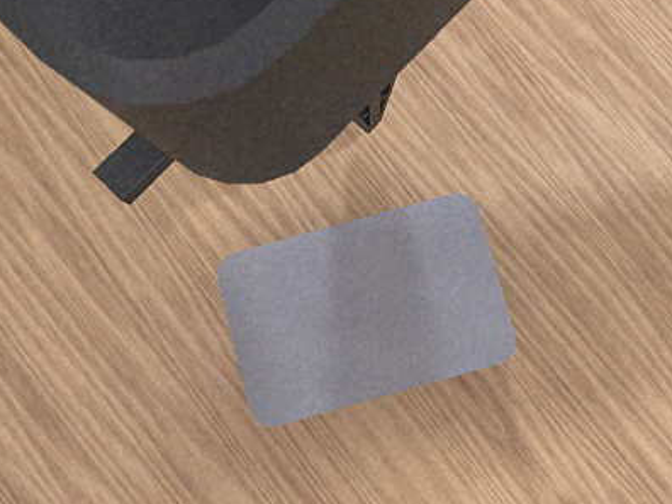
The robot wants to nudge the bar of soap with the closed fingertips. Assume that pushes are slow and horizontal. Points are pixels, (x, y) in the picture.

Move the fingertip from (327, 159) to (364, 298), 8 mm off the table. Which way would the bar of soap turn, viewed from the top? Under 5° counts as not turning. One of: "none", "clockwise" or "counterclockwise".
none
